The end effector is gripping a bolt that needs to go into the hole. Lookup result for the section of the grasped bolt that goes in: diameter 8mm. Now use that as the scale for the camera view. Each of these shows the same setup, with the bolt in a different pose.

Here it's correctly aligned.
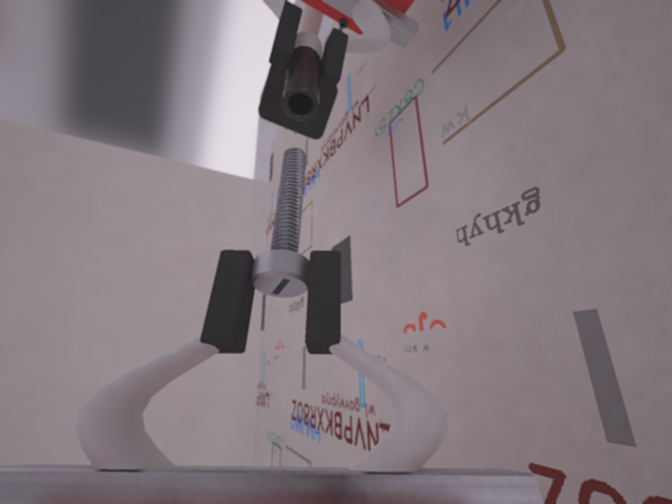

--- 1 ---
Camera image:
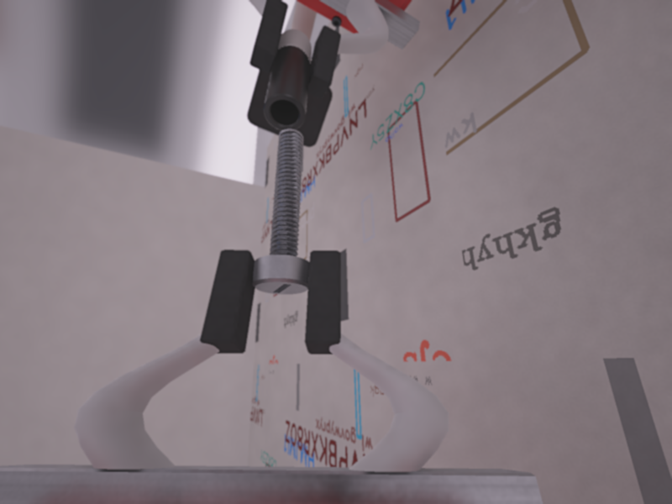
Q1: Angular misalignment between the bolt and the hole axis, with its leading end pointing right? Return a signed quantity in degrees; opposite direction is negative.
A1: -3
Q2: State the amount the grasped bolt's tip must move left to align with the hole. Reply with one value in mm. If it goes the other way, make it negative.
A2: 3.1
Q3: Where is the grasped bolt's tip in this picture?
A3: (291, 137)
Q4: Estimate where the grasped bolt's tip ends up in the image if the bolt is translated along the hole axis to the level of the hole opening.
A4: (293, 114)
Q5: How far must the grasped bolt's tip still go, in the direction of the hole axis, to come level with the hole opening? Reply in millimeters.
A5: 11.6 mm

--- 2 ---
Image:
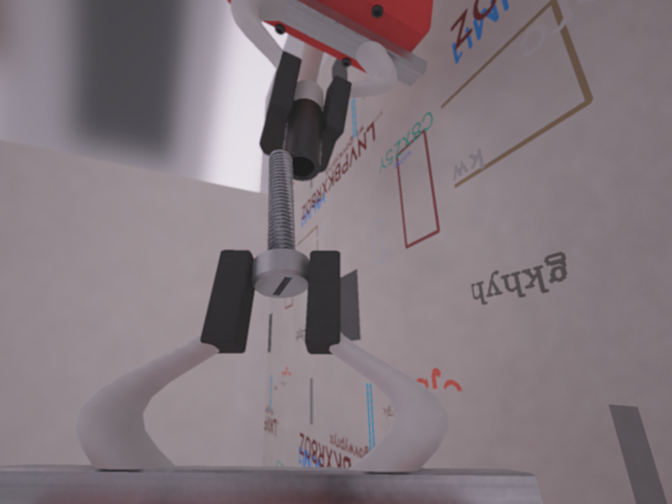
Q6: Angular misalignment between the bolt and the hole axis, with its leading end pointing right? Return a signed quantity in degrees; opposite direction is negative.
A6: -6
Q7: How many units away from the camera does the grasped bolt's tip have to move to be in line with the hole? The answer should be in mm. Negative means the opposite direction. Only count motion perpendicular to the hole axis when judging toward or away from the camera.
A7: 3.4
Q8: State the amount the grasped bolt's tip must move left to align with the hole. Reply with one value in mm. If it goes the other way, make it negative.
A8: -7.3
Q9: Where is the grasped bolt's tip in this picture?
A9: (280, 158)
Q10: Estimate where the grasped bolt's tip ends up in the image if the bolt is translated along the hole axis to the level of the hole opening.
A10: (280, 157)
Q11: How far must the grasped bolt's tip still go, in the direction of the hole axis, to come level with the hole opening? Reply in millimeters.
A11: 0.6 mm

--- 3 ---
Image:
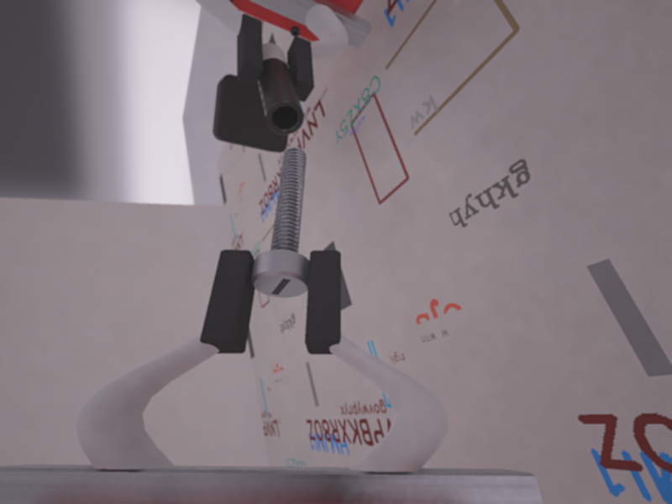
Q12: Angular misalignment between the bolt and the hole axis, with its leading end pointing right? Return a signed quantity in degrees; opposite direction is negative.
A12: 15
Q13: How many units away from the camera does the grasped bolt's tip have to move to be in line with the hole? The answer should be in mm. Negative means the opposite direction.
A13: -0.6
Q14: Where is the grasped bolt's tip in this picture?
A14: (295, 155)
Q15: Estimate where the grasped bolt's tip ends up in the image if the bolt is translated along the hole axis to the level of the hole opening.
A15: (285, 120)
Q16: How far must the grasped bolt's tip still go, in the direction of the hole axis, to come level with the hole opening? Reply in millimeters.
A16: 19.8 mm

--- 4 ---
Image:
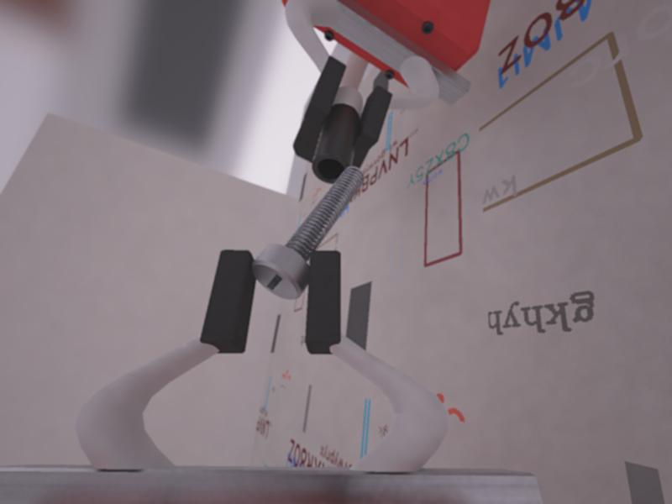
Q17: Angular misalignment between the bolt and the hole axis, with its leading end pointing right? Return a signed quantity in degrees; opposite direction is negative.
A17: 19
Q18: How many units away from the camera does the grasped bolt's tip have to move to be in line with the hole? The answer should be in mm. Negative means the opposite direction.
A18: 3.0
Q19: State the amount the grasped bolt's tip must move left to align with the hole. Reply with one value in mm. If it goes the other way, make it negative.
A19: 8.7
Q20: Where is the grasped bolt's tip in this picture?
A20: (354, 175)
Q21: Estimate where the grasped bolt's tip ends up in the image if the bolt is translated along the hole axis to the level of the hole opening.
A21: (356, 169)
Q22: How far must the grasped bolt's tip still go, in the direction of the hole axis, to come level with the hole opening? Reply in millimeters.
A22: 3.3 mm

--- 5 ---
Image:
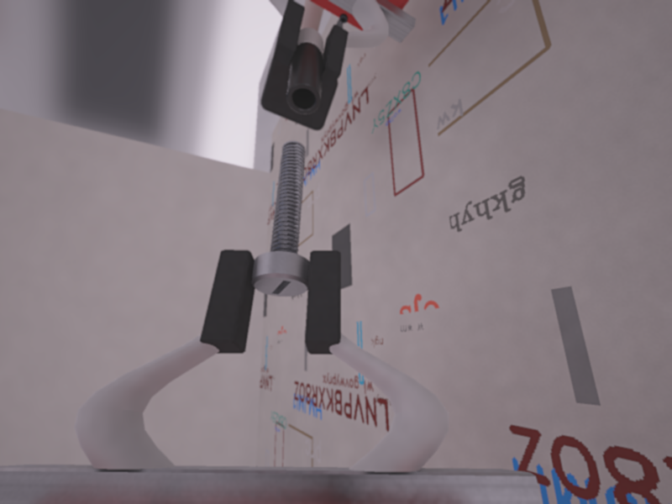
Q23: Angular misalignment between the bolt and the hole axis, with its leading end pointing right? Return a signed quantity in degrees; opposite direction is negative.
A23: 0
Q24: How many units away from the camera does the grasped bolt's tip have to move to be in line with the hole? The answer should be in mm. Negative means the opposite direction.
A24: 8.0
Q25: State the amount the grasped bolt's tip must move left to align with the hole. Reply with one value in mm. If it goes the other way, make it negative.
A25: -1.7
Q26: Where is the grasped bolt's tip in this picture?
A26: (294, 148)
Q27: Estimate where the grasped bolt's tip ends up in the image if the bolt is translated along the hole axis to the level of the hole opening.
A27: (301, 81)
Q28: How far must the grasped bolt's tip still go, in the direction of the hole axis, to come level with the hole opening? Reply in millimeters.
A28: 38.1 mm

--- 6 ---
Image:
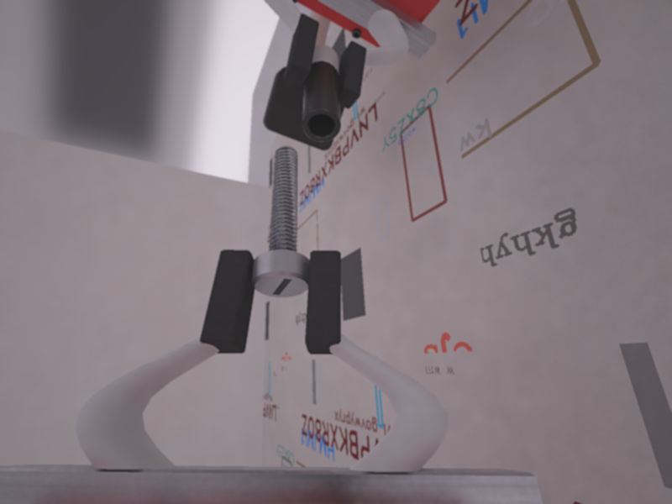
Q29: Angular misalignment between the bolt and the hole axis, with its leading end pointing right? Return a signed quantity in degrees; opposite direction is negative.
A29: -2
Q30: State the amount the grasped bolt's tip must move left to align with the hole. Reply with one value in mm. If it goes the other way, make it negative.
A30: -11.8
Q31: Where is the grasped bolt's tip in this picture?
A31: (286, 154)
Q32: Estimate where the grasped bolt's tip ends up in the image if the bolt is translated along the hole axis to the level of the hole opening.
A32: (288, 126)
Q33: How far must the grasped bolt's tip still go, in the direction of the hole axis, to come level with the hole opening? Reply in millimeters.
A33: 14.5 mm
